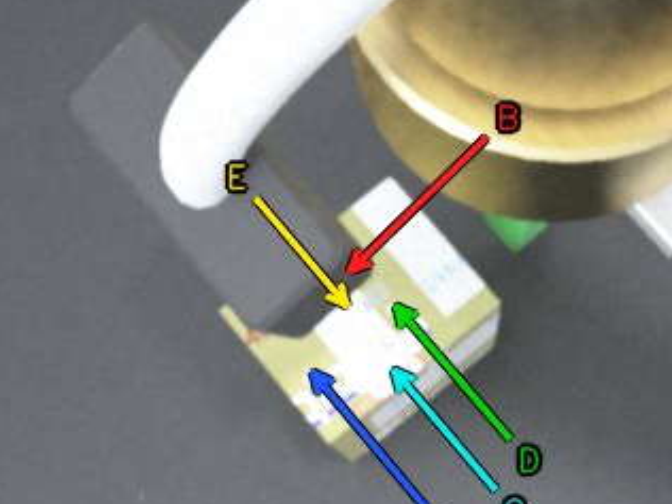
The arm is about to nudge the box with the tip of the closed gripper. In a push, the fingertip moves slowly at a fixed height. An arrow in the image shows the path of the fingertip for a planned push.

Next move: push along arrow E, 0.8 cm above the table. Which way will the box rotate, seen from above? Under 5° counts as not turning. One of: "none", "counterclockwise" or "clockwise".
none
